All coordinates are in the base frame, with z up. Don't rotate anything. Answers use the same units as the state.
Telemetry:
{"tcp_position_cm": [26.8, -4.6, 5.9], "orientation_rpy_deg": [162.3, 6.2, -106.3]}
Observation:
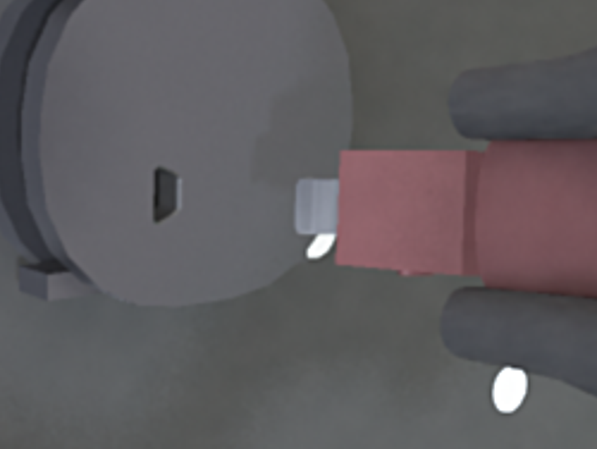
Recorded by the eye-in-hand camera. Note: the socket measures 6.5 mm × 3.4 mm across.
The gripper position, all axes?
[26.8, -4.6, 5.9]

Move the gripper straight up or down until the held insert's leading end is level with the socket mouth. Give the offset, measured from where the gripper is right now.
[0.0, 0.0, -2.2]
